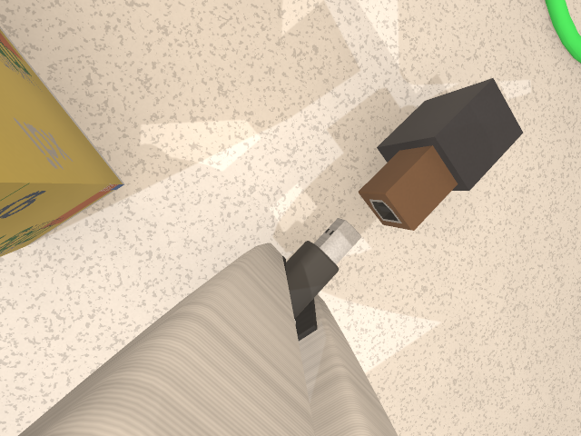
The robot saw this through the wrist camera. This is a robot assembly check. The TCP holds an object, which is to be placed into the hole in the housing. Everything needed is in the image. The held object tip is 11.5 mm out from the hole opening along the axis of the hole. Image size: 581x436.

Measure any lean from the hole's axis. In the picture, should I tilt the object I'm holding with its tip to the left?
No
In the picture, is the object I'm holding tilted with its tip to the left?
Yes
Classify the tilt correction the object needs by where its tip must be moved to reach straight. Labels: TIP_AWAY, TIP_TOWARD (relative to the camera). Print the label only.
TIP_AWAY
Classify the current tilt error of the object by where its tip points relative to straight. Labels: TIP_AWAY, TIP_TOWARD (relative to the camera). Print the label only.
TIP_TOWARD
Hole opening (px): (383, 210)
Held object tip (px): (349, 226)
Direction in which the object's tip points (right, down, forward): [0.69, -0.72, 0.11]
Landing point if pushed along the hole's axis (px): (373, 201)
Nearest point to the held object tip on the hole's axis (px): (359, 236)
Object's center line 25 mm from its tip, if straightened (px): (292, 283)
